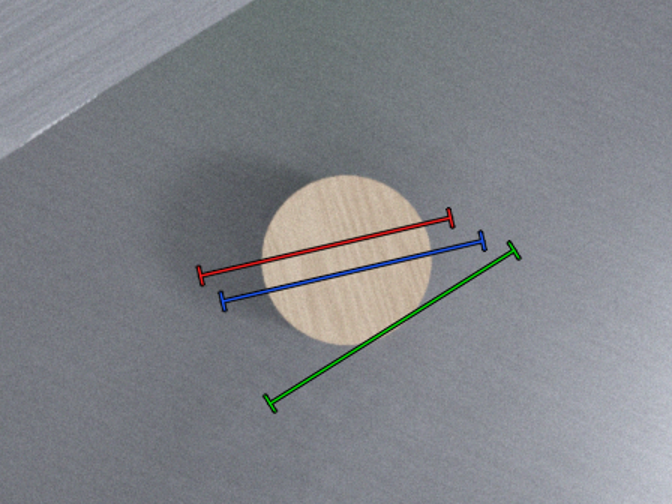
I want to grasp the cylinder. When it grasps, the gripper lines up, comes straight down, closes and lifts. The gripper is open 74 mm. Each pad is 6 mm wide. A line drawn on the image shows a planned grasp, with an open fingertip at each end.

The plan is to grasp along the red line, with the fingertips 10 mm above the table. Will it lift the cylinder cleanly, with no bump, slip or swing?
Yes.
